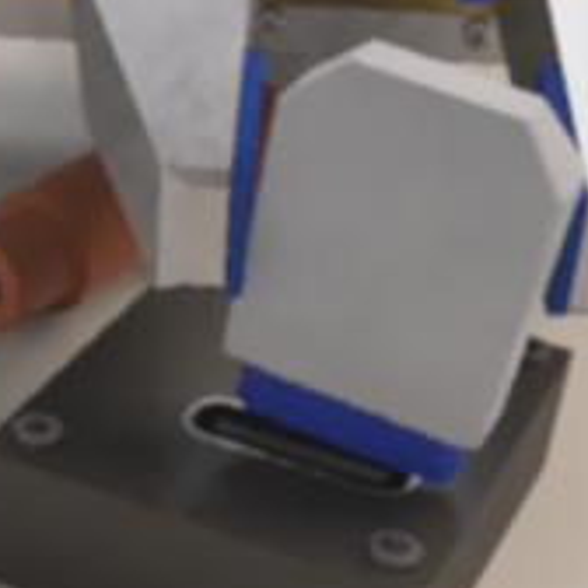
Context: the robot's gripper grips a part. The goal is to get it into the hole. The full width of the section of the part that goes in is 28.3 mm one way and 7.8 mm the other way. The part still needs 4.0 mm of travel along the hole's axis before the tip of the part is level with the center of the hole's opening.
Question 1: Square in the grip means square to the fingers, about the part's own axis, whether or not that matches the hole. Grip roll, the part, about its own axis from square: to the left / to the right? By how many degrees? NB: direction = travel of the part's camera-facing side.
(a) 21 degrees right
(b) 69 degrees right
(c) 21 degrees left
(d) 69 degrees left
c

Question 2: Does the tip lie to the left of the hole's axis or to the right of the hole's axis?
Right

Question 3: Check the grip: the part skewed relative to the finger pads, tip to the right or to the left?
Left

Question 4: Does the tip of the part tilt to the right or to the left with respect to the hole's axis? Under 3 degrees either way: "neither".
Left
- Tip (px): [346, 430]
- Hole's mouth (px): [300, 445]
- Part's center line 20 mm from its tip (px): [389, 284]
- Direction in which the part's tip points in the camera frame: [-0.16, 0.73, 0.67]
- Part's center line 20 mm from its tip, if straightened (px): [371, 280]
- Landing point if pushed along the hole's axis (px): [342, 458]
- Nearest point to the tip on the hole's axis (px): [304, 417]
